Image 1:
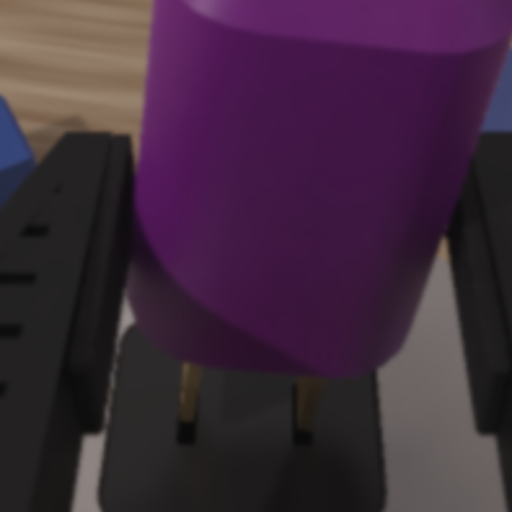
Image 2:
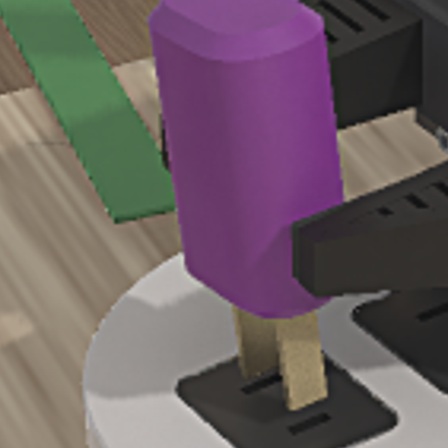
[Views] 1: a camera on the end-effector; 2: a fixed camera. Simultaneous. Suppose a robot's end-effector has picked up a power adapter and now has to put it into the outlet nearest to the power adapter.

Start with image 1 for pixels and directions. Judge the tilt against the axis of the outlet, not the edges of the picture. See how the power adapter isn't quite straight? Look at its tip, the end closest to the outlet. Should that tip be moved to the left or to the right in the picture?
Right
